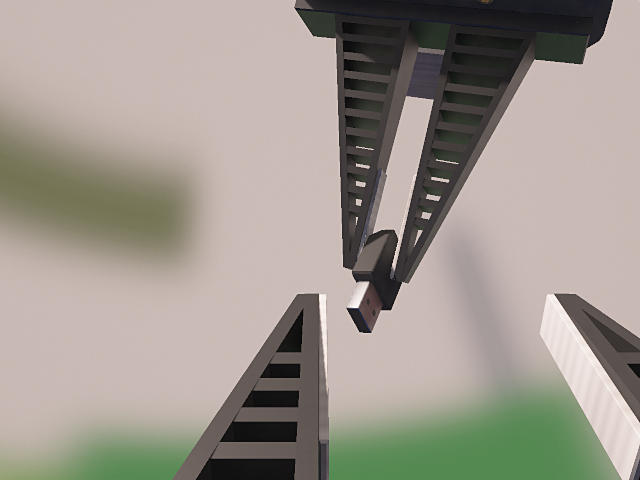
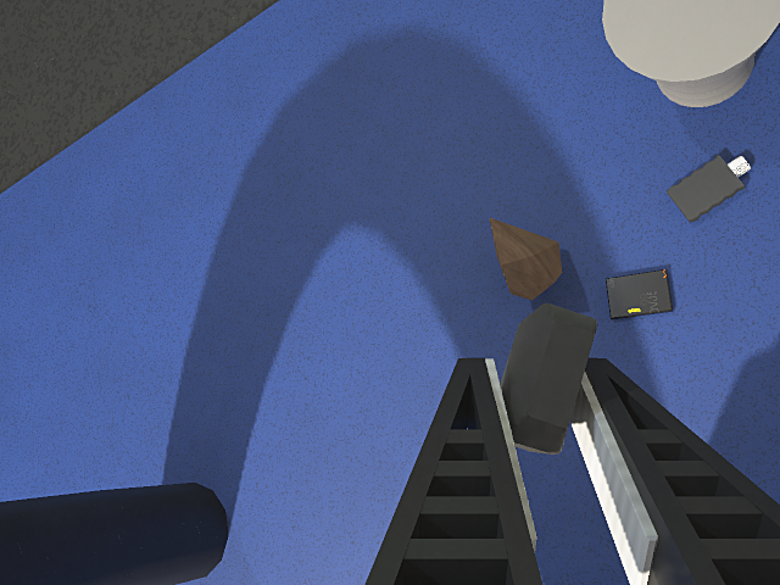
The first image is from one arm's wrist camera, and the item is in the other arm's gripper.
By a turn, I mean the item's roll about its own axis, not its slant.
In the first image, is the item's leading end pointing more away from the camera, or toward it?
Toward
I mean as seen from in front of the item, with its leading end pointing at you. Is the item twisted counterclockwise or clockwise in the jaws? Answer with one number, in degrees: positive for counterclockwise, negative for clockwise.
19
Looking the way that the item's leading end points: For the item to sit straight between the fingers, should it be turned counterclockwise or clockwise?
Counterclockwise
